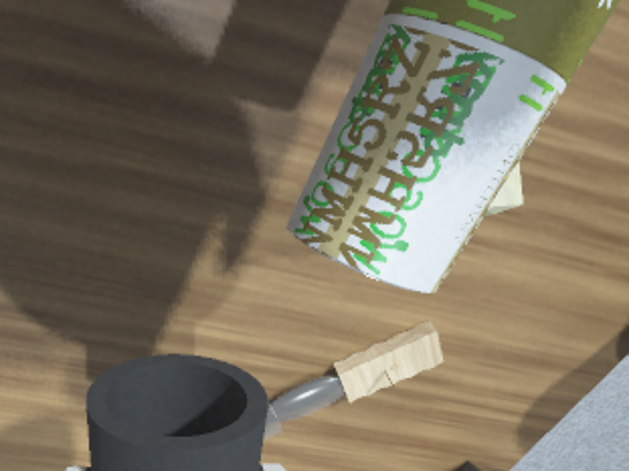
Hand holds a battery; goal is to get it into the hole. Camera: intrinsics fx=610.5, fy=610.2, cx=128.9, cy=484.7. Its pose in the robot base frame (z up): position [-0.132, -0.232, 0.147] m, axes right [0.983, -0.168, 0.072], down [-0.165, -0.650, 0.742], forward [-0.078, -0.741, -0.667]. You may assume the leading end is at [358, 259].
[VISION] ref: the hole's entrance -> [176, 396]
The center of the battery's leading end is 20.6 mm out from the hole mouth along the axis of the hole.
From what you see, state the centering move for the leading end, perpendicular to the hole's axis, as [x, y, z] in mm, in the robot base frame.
[-23.0, 3.4, -2.0]
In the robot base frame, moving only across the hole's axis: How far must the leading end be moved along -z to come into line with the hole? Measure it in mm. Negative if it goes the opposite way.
2
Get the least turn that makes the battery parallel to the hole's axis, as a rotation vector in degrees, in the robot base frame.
[3, 3, 20]
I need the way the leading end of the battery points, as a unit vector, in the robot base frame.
[-0.48, -0.86, 0.18]
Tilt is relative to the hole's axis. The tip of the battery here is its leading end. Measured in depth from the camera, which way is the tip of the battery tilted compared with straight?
Toward the camera
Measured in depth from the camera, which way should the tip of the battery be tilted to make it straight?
Away from the camera
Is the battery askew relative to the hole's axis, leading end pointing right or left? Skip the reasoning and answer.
Left
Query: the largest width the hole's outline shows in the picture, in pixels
141
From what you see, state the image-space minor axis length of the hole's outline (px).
74
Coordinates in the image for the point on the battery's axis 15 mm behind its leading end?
[426, 135]
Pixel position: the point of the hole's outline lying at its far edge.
[186, 363]
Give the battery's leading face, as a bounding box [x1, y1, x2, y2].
[285, 226, 433, 295]
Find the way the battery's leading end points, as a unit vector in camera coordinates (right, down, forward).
[-0.32, 0.77, 0.55]
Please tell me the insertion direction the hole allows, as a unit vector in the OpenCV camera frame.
[0.02, 0.77, 0.63]
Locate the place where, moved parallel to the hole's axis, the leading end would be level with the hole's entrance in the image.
[329, 395]
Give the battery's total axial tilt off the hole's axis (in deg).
20
